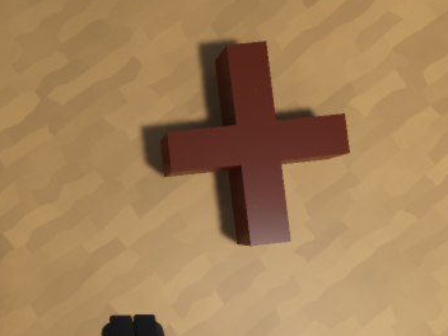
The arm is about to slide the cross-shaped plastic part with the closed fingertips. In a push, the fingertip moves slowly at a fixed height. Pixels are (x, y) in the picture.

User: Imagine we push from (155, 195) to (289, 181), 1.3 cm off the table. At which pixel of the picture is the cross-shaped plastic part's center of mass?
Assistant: (251, 146)

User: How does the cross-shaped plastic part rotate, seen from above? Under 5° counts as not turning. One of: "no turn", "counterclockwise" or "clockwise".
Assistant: counterclockwise
